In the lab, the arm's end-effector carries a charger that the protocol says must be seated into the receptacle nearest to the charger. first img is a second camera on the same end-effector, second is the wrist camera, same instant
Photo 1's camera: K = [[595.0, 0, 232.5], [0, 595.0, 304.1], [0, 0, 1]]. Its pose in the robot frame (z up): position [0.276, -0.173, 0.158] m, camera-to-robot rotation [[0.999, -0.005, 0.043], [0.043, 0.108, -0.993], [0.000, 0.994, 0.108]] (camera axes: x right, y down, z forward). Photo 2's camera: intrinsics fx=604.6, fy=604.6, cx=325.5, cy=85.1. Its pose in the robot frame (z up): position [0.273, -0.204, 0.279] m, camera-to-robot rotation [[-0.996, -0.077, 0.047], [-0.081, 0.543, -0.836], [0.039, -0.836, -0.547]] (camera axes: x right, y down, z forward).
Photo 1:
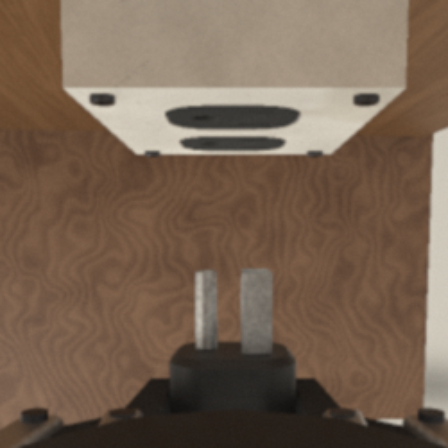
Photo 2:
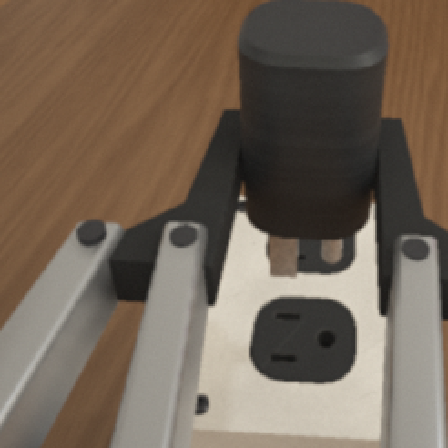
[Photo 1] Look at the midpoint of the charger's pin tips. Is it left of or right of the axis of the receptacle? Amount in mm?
0.0 mm
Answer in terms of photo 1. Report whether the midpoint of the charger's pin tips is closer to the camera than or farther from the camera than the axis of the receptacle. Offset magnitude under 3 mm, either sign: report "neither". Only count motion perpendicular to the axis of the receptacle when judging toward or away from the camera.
neither
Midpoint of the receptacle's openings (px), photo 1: (233, 118)
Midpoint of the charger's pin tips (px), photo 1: (232, 269)
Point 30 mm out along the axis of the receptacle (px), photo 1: (233, 259)
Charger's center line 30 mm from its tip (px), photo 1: (232, 403)
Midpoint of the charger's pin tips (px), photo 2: (306, 255)
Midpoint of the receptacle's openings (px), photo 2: (304, 336)
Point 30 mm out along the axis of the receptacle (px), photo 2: (306, 261)
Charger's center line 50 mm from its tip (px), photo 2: (312, 80)
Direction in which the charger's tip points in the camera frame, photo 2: [-0.04, 0.84, 0.54]
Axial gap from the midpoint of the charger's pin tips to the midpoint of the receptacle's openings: 32.3 mm
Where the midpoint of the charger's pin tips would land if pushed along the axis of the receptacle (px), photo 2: (304, 336)
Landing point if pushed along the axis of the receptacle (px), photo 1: (232, 118)
